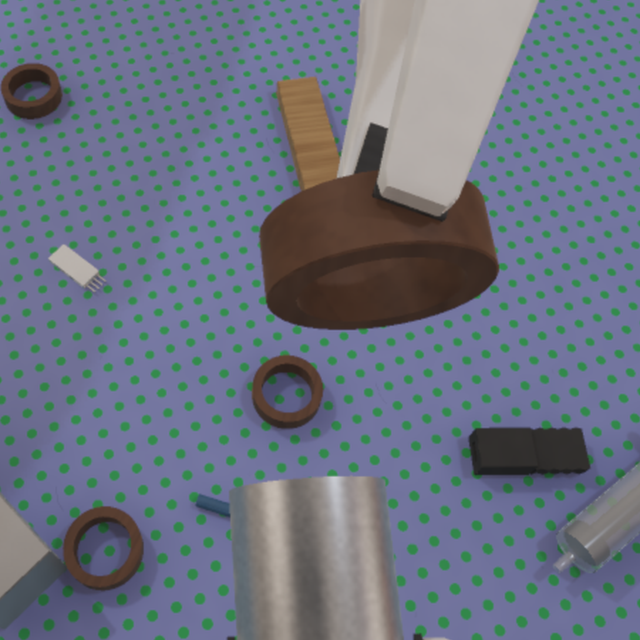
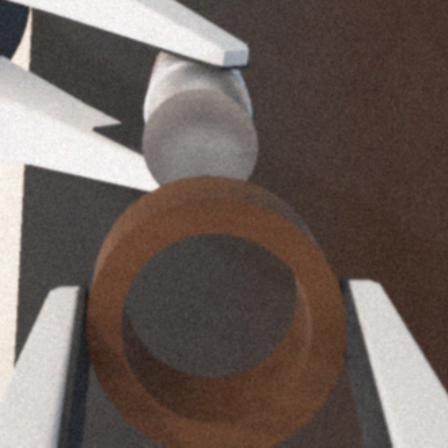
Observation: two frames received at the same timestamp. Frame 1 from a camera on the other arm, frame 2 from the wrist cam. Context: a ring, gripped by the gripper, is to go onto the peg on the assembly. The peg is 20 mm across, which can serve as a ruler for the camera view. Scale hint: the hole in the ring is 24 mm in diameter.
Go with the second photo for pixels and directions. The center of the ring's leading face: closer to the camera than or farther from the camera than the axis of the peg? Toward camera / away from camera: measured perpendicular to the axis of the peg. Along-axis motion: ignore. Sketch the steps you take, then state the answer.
The second photo: leading end at x=210, y=291, peg at x=199, y=146
The first photo: leading end at x=381, y=292, peg at x=306, y=486
Let g be the gap along the axis, d the offset away from the second photo's camera, and s the offset to the right in the second photo
s ≈ 0.3 mm
In the second photo it looks 19.7 mm out along the axis: 0.26 g + 0.96 d = 19.7
In the first photo it looks 25.9 mm out along the axis: 1.0 g - 0.02 d - 0.1 s = 25.9
Solving: g = 26.2 mm, d = 13.4 mm
Final answer: farther

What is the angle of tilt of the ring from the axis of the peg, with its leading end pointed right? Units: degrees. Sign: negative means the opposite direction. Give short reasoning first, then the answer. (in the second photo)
Leading end at x=210, y=291
10 mm back along its center line: x=215, y=326
If it were straight, that would be at x=212, y=327
The difference has a component of 3.1 px right
At about 7.93 px/mm, that's 3.1 / 7.93 = 0.4 mm
Its tail end leans asin(0.4 / 10) = 2° that way, so its leading end points left
Final answer: -2

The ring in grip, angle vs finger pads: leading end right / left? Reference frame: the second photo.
left

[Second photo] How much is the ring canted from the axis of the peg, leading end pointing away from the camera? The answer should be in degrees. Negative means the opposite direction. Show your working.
If it were straight, the ring would be seen about 25° from end-on
It's seen about 24° from end-on
Its tail end leans 25 - 24 = 1° closer to the camera, so its leading end points farther from the camera
Final answer: 1
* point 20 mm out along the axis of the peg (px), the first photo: x=293, y=336
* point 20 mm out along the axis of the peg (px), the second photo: x=201, y=183
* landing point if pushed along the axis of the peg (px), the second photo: x=205, y=221
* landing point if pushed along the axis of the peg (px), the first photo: x=405, y=481

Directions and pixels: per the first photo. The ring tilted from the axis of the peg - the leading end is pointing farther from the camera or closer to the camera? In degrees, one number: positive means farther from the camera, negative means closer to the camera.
-2

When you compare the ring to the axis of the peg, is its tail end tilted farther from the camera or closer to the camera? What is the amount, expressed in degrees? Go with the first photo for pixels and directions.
farther, 2 deg
